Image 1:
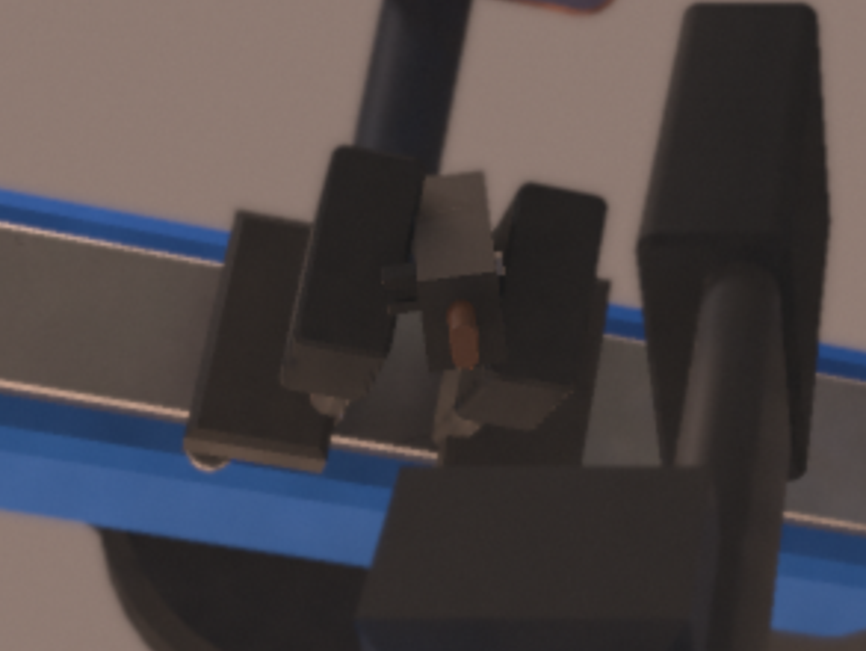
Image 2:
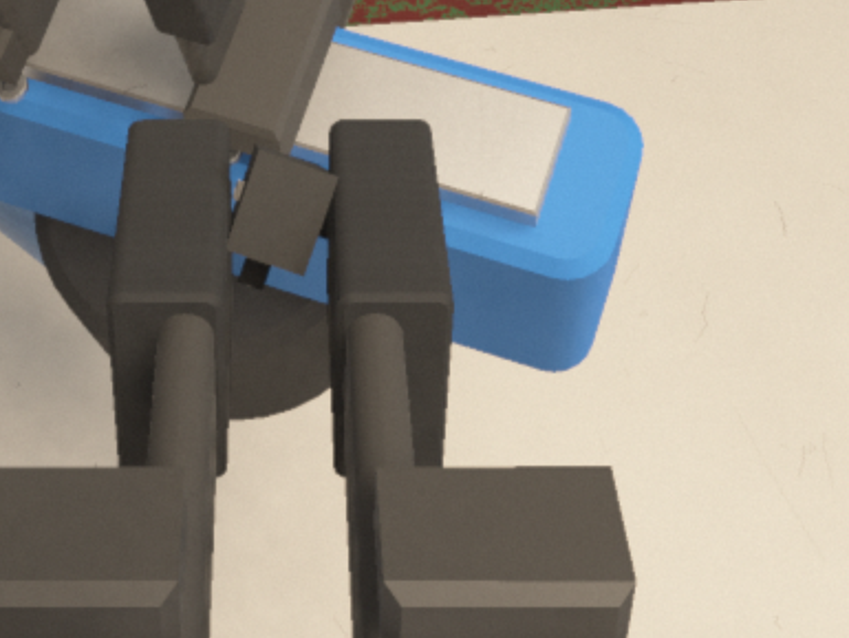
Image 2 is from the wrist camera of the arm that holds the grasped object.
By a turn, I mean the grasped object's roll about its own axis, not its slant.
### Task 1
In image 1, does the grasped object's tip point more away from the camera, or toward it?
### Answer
Toward

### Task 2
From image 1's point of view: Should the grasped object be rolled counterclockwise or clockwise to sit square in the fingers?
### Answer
Clockwise
